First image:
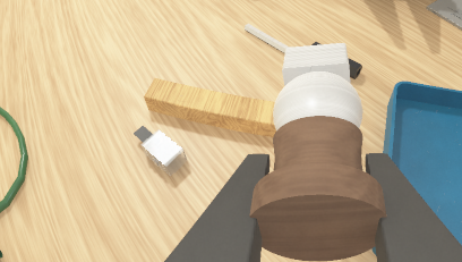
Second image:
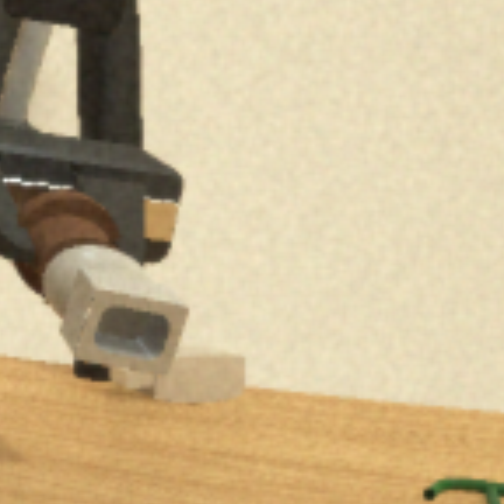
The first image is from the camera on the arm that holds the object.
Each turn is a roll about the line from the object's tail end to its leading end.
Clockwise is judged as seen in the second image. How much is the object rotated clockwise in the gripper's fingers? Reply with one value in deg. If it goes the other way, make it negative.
5
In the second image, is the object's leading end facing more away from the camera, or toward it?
Toward
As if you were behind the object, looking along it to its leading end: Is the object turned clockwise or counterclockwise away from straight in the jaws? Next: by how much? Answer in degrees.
Counterclockwise, 5 degrees
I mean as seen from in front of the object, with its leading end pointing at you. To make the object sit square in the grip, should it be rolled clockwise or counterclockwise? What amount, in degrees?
Counterclockwise, 5 degrees
